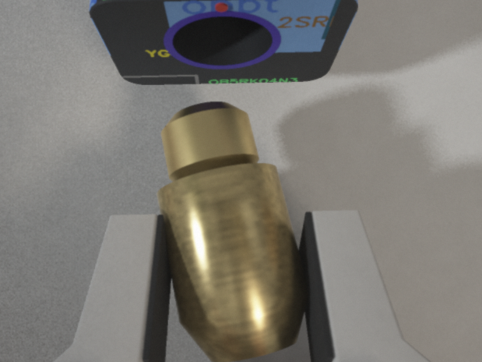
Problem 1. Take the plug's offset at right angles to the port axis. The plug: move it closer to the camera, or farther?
Closer

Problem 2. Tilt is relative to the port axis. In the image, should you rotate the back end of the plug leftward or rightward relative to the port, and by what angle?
Leftward, 11°

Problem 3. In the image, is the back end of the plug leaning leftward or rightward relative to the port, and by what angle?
Rightward, 11°

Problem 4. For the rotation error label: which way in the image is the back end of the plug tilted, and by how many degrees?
Right, 11°

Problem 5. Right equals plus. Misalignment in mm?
-4 mm

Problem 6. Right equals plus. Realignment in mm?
4 mm
